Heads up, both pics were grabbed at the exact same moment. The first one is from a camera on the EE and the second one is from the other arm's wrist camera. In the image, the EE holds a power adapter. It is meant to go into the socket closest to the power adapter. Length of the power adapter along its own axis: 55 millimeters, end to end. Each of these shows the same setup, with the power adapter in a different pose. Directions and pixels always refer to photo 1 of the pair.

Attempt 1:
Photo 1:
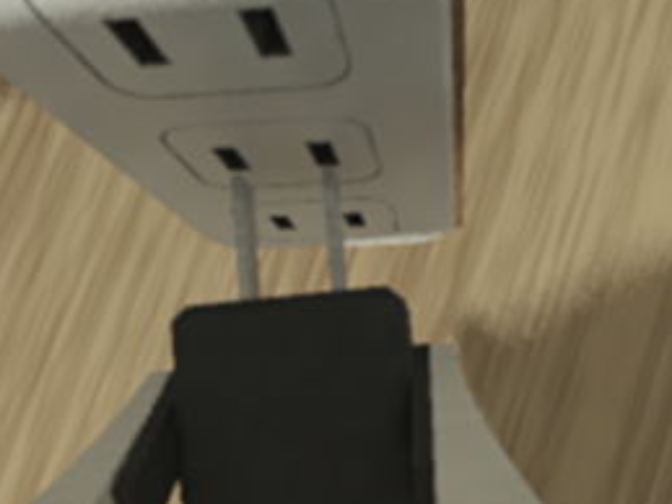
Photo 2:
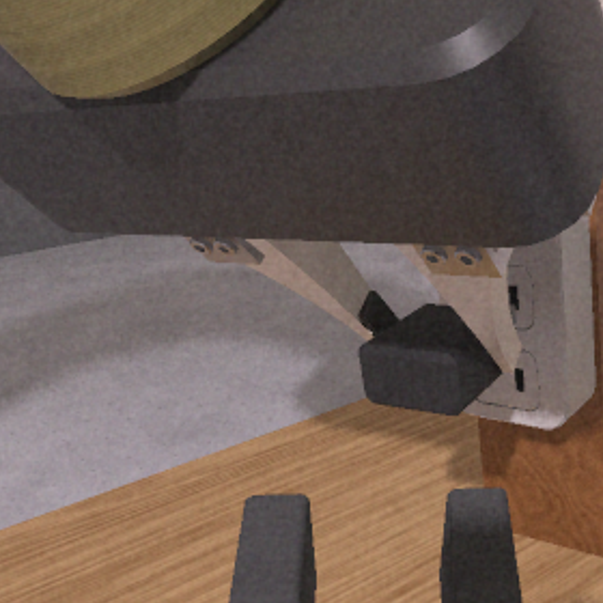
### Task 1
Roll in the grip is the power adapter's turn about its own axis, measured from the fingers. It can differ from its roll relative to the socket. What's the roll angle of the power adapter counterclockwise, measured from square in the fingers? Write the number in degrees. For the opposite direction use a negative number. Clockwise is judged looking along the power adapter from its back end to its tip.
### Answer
-1
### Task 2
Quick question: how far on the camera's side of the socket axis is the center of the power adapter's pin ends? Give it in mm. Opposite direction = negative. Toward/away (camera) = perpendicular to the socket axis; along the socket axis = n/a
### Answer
-5.0
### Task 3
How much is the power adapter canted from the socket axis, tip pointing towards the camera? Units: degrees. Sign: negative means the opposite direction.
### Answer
2
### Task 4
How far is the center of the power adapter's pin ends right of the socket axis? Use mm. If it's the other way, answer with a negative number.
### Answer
1.2
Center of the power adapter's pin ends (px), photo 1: [286, 176]

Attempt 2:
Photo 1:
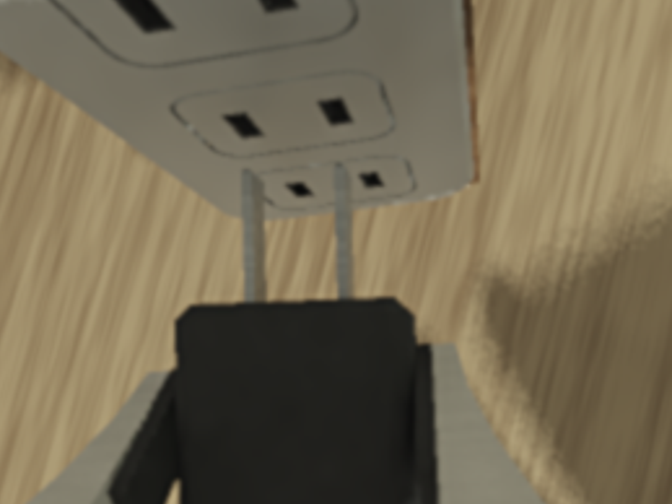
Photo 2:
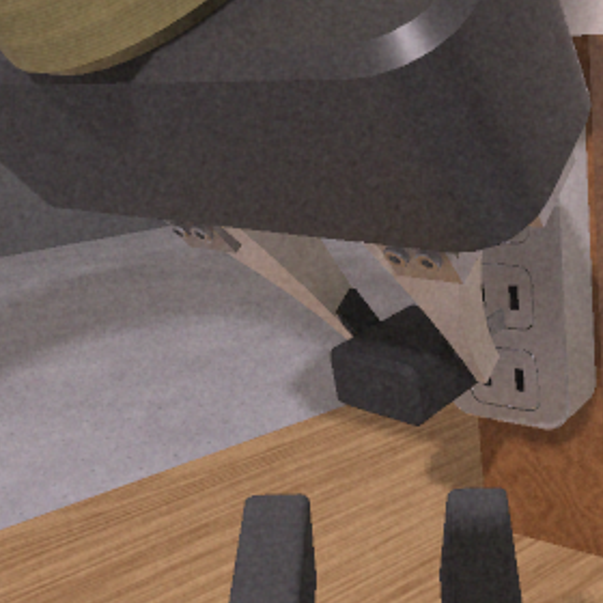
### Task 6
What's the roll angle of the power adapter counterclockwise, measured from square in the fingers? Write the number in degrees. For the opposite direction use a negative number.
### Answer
0
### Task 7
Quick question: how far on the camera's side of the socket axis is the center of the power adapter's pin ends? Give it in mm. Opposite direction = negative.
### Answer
-4.5
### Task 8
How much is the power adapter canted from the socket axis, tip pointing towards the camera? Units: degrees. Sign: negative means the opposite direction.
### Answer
5
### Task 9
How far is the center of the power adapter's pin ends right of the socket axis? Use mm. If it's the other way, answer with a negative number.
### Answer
0.5
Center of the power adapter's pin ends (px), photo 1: [297, 171]

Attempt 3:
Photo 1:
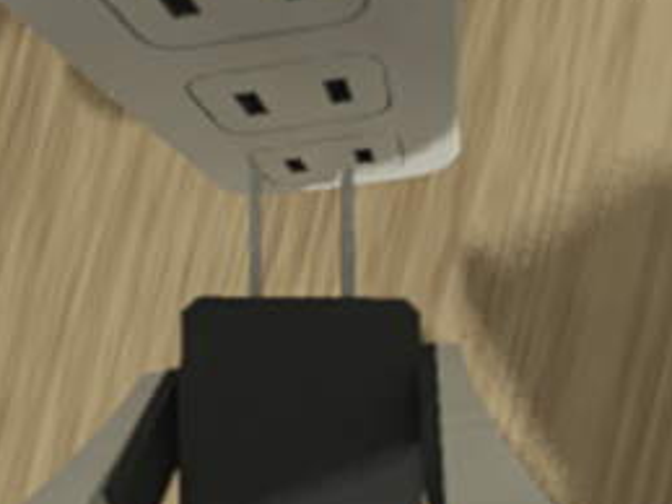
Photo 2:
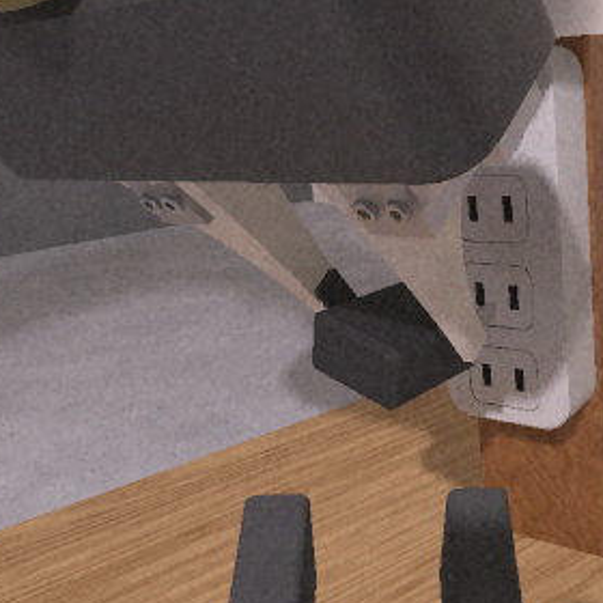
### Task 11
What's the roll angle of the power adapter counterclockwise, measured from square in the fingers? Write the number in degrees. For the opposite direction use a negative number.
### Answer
-14
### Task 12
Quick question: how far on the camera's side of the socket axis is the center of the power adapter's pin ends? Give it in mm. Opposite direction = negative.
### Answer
0.5
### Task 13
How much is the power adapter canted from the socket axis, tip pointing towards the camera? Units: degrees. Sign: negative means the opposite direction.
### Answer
1
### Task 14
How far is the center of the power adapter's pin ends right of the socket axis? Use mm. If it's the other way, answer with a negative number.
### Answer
-0.1
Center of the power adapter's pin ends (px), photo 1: [302, 173]

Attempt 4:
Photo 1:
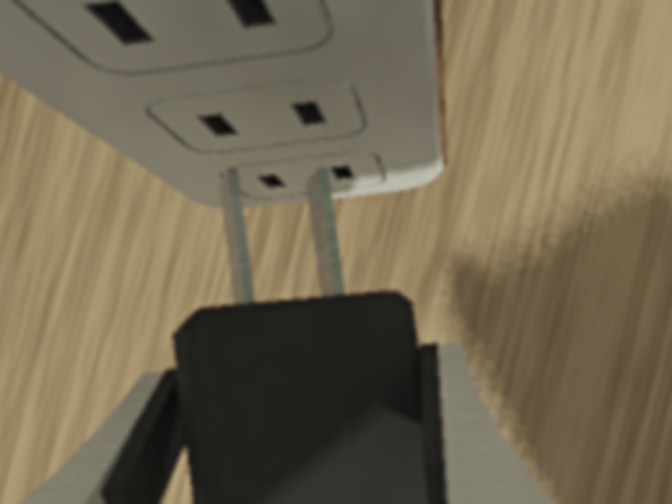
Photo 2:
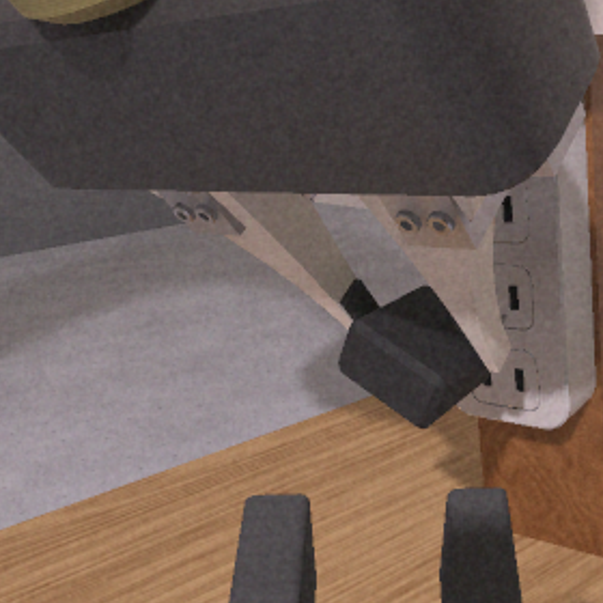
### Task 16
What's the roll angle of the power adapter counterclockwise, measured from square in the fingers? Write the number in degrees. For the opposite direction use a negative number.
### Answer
-29
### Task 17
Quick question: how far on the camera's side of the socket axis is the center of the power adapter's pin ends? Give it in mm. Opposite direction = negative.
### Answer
-3.1
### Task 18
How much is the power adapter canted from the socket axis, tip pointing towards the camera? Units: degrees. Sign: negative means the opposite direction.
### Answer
1
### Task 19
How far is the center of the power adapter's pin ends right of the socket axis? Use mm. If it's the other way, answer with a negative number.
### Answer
0.7
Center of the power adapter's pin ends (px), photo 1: [273, 174]

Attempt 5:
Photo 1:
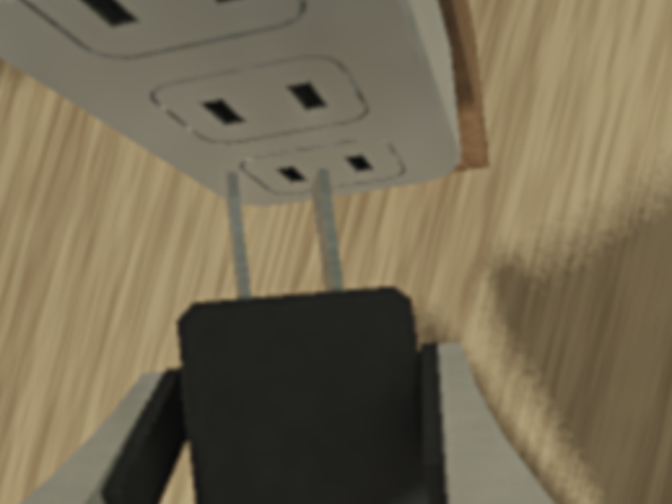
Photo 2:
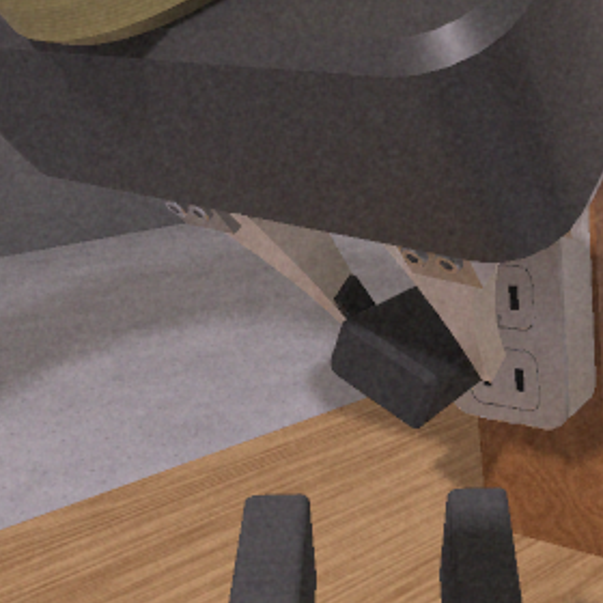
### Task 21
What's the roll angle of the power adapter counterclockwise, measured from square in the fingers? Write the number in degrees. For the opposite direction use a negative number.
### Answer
-21
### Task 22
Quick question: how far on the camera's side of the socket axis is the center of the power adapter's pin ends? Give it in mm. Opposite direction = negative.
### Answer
-2.5
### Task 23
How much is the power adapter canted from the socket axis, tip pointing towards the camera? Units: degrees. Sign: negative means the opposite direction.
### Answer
-1
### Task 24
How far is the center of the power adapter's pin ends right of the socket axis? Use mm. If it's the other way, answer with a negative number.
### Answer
0.8
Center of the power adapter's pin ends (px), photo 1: [275, 177]
